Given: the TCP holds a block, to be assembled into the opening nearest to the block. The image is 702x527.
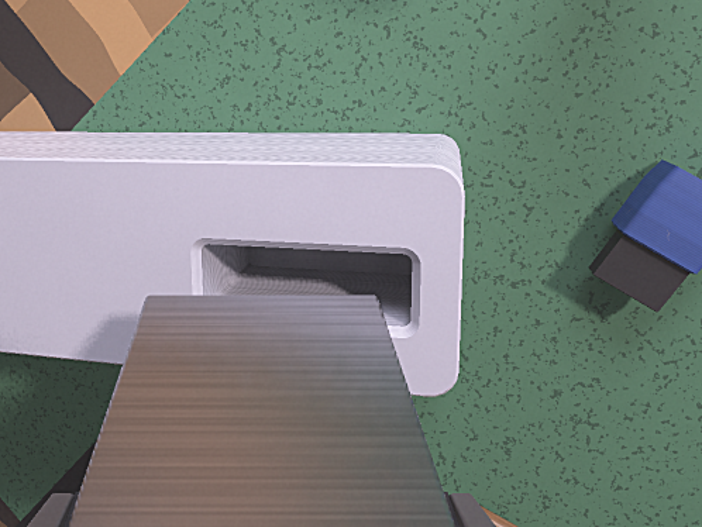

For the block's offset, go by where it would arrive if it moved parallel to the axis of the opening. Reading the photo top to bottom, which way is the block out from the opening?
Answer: Toward the bottom

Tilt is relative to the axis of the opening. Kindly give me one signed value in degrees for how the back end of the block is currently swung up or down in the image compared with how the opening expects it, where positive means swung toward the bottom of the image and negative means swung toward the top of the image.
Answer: +8.4°

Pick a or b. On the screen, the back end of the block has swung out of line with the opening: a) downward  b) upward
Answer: a

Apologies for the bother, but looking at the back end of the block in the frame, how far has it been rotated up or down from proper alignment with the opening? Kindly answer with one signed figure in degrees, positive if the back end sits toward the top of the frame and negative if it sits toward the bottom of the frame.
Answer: -8.4°

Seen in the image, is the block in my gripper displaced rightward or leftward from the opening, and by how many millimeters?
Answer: Leftward, 5 mm

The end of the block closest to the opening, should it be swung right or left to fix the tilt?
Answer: It should be swung right.

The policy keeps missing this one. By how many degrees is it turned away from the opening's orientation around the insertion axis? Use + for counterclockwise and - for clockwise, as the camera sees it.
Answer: -2.5°

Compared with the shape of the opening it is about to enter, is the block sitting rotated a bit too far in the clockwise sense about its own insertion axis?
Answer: Yes

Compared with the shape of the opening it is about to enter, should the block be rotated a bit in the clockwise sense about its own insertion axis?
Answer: No
